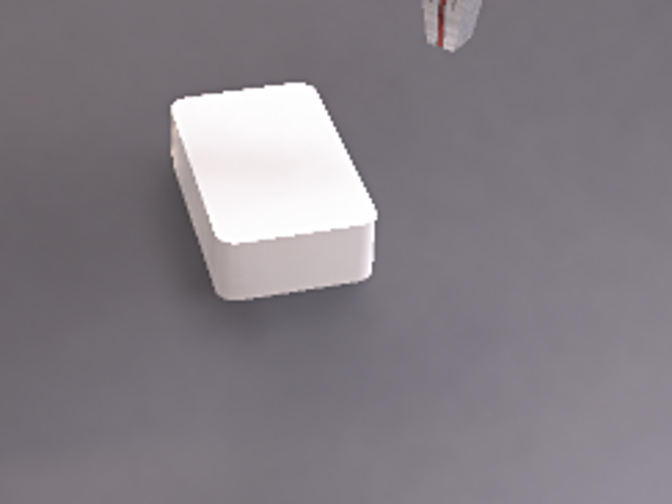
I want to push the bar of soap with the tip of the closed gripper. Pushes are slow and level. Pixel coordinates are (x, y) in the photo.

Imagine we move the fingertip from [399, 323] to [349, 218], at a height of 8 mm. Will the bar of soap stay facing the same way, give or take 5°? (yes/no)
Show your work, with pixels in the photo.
In the photo, it goes mostly up.
The center of mass is at [268, 185]. Projected to the push's height, it's at [267, 193].
The push's line passes right of the center of mass.
Pushing up, right of the center of mass, turns it counterclockwise.
Answer: no
